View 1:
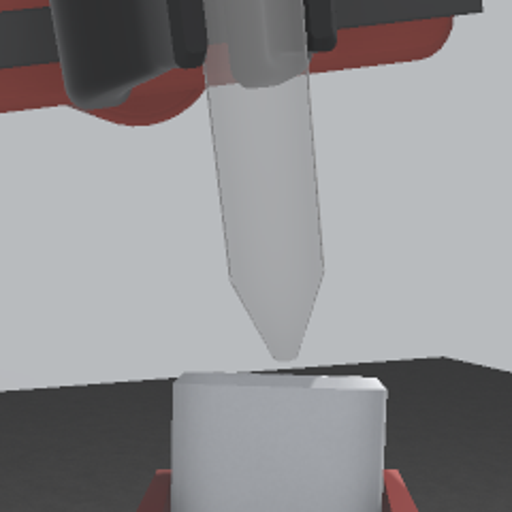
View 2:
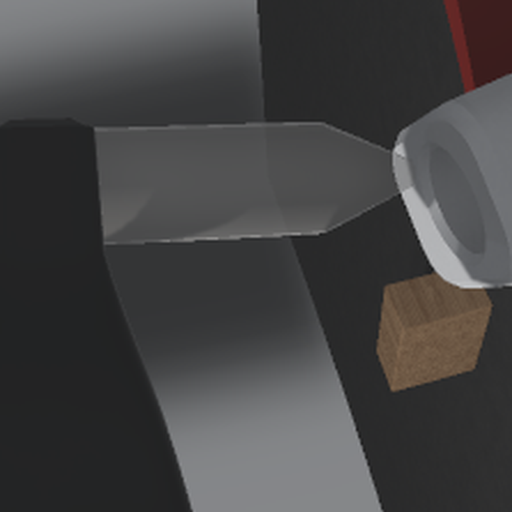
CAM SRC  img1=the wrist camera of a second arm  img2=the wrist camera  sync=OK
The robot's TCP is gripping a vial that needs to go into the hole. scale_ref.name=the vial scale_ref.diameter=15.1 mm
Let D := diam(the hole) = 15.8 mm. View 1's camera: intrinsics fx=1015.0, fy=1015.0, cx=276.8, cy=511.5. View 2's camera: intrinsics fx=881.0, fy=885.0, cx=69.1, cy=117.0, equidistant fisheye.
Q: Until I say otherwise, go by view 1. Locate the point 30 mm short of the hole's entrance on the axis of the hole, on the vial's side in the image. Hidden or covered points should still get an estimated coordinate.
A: (274, 191)
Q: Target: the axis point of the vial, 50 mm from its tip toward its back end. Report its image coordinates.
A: (251, 18)
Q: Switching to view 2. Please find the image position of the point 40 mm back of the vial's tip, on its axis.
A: (127, 185)
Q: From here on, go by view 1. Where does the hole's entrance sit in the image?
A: (269, 374)
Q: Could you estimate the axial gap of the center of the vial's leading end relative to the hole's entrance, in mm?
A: 2.7 mm
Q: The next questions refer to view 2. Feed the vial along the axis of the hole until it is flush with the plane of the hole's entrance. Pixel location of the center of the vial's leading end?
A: (426, 165)
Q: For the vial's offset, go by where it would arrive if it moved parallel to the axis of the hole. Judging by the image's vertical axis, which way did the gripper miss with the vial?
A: Up
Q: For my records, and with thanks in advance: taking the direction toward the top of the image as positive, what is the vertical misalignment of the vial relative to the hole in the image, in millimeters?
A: +6.3 mm
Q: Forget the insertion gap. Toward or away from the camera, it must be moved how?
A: Toward the camera
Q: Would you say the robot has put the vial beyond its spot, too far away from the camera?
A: Yes
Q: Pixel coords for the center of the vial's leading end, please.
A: (410, 173)
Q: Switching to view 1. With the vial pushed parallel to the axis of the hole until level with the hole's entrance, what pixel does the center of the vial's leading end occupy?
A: (284, 374)
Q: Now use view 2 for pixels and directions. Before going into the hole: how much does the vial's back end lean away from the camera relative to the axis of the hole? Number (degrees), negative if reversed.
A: -7
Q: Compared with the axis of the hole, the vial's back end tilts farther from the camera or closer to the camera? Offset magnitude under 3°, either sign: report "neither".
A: Closer
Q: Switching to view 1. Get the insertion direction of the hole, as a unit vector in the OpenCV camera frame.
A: [-0.03, 0.99, 0.14]
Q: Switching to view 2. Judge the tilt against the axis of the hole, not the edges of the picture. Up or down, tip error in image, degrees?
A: Down 18°
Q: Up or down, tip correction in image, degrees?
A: Up 18°
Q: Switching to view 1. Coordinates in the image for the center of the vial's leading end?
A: (285, 358)
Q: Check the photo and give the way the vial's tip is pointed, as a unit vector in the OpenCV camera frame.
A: [0.10, 0.89, 0.44]
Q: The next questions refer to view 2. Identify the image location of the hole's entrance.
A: (450, 204)
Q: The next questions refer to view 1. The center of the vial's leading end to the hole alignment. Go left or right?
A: Left
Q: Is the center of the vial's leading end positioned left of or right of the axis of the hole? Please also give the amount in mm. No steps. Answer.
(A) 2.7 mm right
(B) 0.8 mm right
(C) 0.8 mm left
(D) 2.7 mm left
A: A
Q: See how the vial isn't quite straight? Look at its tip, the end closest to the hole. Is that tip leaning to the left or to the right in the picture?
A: Right
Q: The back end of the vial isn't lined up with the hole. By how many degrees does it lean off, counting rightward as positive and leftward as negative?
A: -7°
